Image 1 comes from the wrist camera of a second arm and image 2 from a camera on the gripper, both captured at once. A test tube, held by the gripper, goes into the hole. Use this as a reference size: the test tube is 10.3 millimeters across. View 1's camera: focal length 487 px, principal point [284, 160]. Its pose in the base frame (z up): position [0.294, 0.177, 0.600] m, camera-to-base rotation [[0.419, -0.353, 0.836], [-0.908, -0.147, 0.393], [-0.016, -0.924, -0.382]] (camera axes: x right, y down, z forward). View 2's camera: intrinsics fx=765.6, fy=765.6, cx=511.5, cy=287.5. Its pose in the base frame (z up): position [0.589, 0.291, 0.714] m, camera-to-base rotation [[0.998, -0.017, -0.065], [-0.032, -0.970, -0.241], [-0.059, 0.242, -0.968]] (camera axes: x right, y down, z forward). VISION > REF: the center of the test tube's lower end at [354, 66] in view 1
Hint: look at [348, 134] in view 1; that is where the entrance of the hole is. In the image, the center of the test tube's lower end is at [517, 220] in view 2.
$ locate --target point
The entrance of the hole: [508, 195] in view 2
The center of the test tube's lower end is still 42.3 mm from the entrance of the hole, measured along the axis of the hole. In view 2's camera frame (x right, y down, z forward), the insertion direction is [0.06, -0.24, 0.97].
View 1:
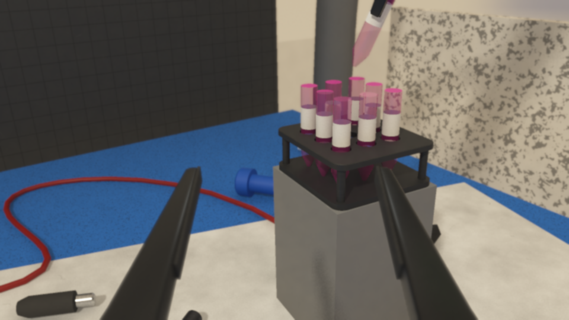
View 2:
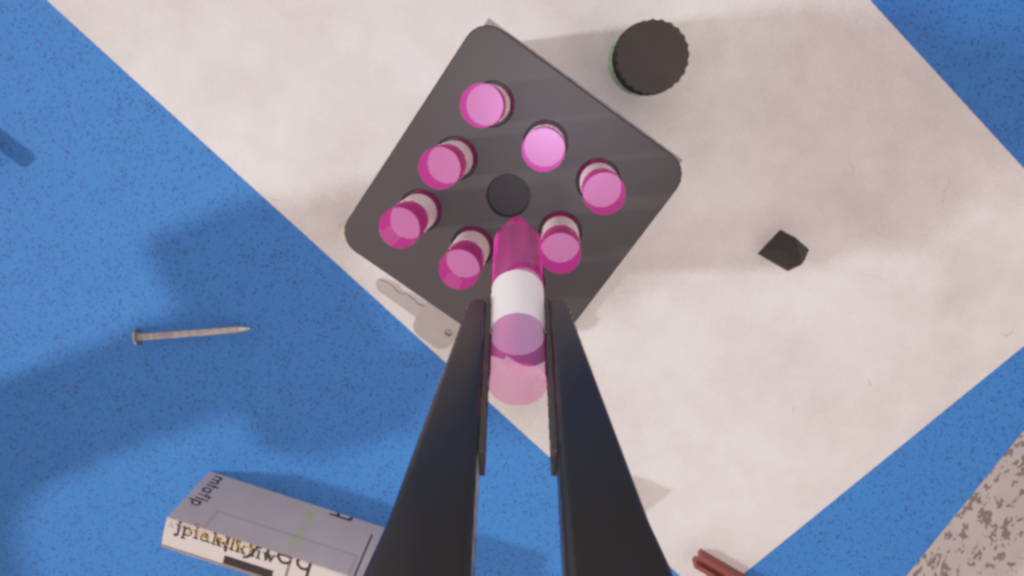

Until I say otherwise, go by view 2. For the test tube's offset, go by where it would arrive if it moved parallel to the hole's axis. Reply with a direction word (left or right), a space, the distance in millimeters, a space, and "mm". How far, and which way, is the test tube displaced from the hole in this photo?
right 4.9 mm
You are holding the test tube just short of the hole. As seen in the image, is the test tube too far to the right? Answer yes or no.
Yes
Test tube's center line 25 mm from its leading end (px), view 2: [517, 284]
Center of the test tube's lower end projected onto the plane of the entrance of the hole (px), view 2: [525, 197]
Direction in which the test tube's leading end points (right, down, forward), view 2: [0.00, -0.59, 0.81]
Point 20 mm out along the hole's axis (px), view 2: [503, 205]
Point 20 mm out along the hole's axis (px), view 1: [349, 103]
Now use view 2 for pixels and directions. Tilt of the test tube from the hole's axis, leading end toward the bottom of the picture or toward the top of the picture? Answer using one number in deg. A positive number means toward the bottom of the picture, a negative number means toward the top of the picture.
-22
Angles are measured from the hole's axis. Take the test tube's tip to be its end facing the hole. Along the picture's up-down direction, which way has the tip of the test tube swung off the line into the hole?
Upward
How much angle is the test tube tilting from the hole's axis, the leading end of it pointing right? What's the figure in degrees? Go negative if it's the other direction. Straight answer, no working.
-3
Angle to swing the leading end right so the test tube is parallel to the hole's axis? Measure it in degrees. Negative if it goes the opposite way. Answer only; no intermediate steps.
+3
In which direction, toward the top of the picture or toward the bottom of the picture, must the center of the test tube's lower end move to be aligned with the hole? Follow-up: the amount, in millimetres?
0.4 mm up
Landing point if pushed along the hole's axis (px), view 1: [351, 132]
